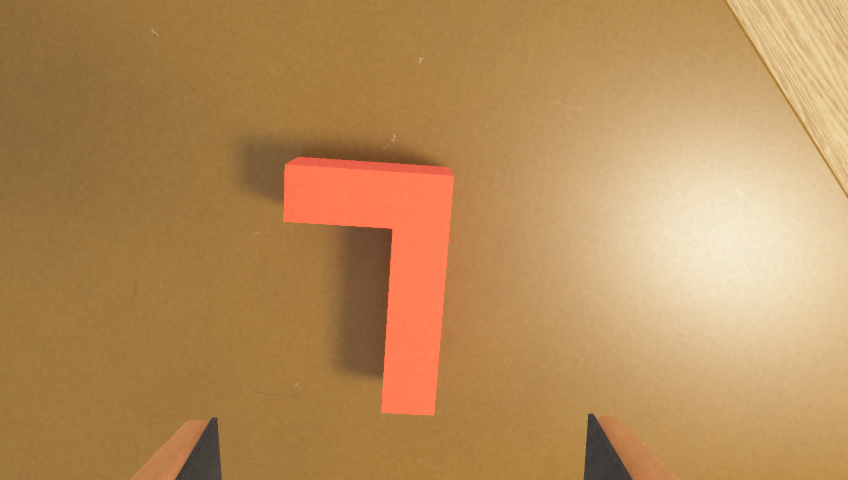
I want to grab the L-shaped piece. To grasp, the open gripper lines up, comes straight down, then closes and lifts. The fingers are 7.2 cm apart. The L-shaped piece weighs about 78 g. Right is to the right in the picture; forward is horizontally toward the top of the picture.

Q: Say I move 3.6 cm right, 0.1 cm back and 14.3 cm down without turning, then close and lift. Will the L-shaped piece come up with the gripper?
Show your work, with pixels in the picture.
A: Open fingertips: (405, 265) and (576, 264)
Their height above the table: 0.7 cm
Way in: a finger hits the L-shaped piece at (403, 298).
Answer: No
